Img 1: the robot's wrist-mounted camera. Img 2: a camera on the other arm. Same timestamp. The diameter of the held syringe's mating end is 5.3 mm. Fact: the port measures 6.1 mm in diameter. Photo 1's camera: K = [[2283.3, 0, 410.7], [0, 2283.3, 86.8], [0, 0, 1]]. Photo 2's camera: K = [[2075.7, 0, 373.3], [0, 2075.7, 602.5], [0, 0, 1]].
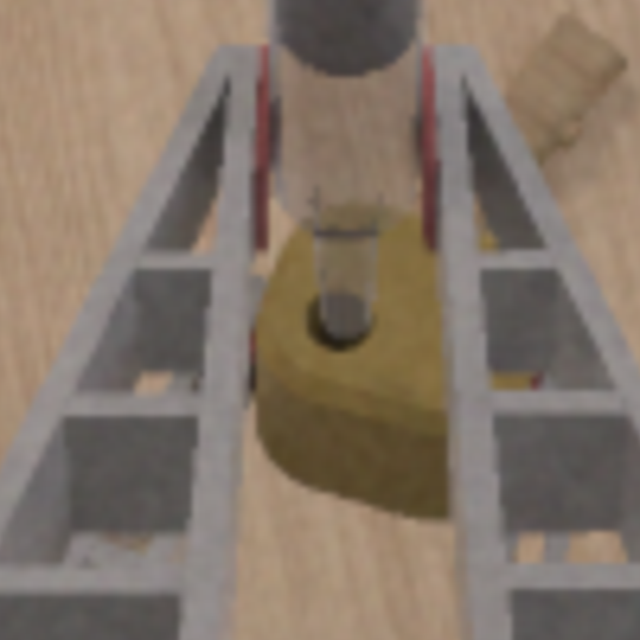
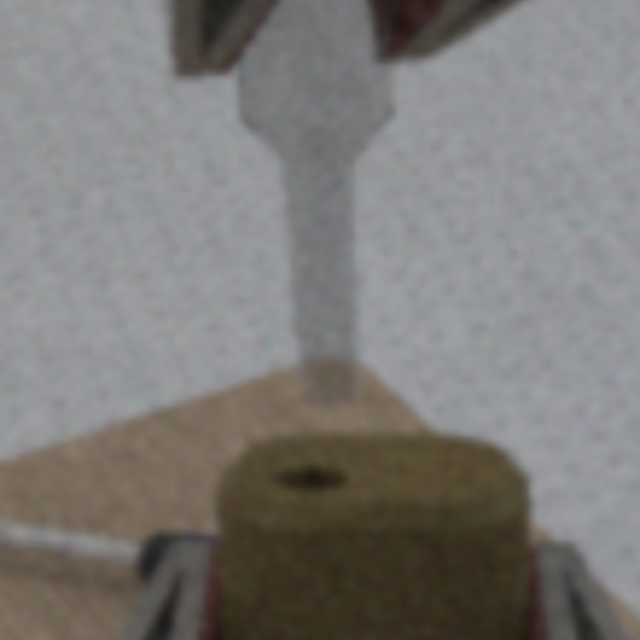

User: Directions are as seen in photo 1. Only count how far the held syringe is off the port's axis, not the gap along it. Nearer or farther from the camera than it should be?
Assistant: nearer
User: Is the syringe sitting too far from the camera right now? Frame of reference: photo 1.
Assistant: No
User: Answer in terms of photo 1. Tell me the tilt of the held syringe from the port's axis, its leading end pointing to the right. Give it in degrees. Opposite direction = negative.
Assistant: 1.8
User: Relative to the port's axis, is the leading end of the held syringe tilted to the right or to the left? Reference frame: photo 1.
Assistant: Right
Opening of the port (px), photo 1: (339, 320)
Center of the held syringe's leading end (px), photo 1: (346, 315)
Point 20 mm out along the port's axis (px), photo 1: (346, 195)
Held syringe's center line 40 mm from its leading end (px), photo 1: (346, 26)
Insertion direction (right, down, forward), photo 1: [-0.05, 0.58, 0.82]
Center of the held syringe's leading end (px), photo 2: (328, 398)
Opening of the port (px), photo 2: (310, 478)
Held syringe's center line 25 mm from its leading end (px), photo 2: (314, 52)
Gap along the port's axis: 7 mm
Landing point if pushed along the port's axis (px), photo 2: (329, 492)
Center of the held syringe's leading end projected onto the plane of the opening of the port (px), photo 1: (343, 357)
